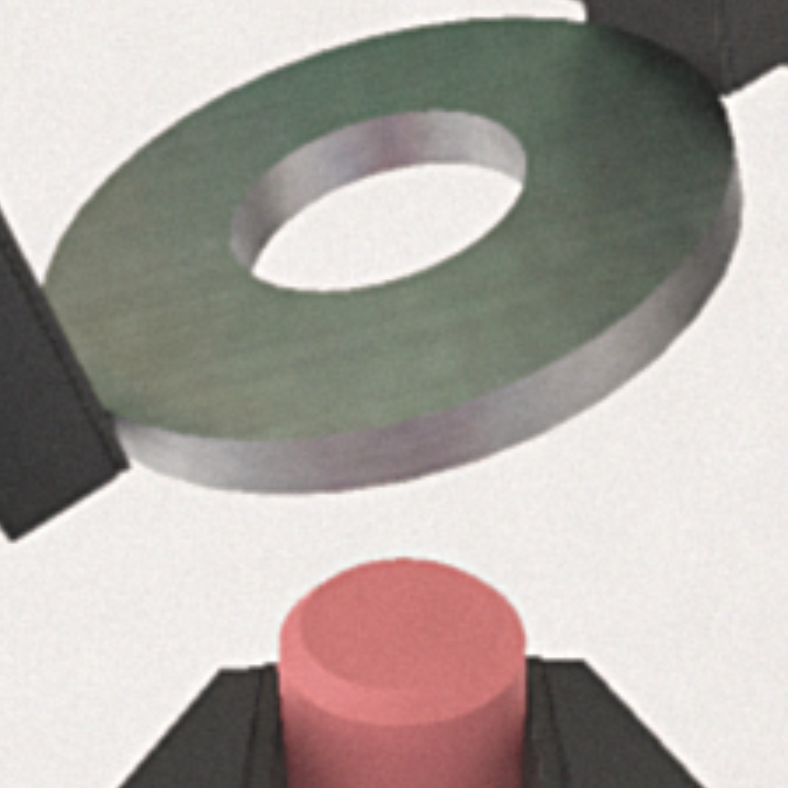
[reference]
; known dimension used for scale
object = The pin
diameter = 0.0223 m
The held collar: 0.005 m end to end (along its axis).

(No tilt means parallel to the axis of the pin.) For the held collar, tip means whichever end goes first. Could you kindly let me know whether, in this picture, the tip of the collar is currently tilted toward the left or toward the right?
The tip is tilted toward the right.

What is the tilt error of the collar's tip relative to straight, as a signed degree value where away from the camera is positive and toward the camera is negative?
+9°

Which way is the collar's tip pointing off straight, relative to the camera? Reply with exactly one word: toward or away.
away

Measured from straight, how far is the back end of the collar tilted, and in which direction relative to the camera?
9°, toward the camera
